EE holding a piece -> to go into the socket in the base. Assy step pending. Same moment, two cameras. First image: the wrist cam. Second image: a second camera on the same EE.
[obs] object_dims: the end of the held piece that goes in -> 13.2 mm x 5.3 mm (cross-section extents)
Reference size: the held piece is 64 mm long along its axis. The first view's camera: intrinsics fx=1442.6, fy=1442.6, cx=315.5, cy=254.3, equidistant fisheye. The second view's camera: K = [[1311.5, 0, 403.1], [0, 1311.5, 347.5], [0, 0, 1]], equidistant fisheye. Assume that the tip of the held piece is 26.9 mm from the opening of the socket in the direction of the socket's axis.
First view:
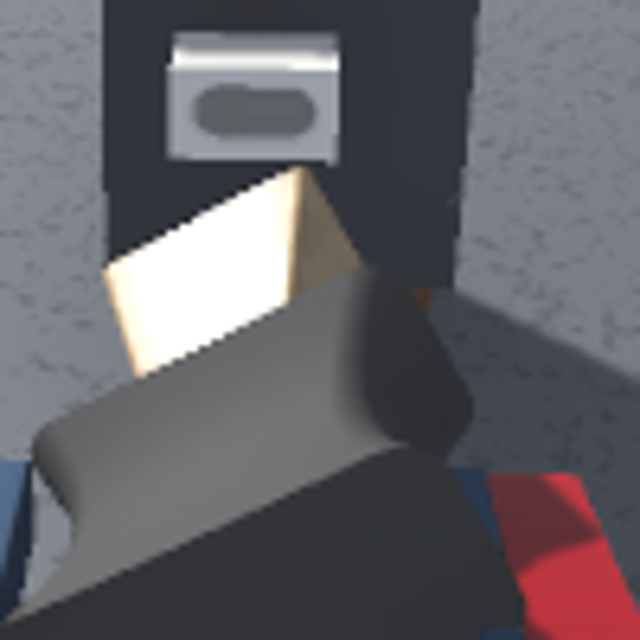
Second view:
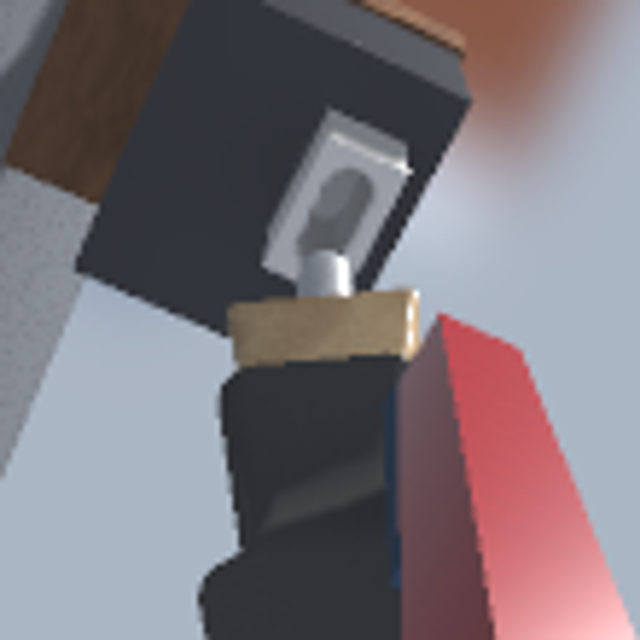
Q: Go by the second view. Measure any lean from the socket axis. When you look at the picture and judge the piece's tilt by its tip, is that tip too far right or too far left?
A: The tip is too far left.

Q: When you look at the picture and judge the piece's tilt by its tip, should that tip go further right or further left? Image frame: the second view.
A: The tip should go further right.

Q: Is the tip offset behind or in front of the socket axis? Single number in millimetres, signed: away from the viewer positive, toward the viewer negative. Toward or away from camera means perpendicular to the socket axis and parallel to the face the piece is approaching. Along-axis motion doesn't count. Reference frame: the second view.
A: 0

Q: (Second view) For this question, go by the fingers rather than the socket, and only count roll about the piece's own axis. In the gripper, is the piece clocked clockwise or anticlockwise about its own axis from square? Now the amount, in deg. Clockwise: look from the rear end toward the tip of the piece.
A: Anticlockwise, 31°

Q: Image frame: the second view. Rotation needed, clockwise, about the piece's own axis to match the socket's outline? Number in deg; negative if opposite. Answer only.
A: 31

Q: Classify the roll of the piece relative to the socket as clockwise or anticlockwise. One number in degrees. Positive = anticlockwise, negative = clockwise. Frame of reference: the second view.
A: 31
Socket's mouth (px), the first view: (254, 114)
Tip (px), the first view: (251, 217)
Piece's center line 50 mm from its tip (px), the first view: (250, 509)
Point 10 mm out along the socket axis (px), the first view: (254, 146)
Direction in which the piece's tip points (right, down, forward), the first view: [-0.04, -0.40, 0.92]
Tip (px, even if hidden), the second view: (327, 306)
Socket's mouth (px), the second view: (335, 220)
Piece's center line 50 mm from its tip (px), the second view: (342, 603)
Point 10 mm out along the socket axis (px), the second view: (334, 250)
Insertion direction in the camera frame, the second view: [-0.04, -0.43, 0.90]
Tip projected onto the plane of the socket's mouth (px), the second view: (331, 217)
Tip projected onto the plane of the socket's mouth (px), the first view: (253, 119)
